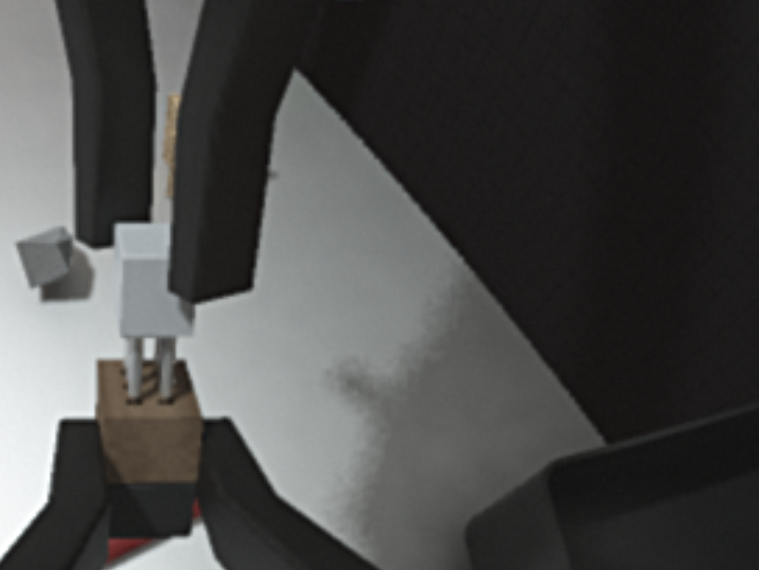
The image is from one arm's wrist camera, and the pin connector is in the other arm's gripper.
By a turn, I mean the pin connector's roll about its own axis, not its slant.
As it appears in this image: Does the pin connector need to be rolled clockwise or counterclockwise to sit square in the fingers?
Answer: Counterclockwise

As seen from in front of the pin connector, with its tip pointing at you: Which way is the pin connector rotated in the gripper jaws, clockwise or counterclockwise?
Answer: Counterclockwise

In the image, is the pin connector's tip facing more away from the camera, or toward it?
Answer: Away
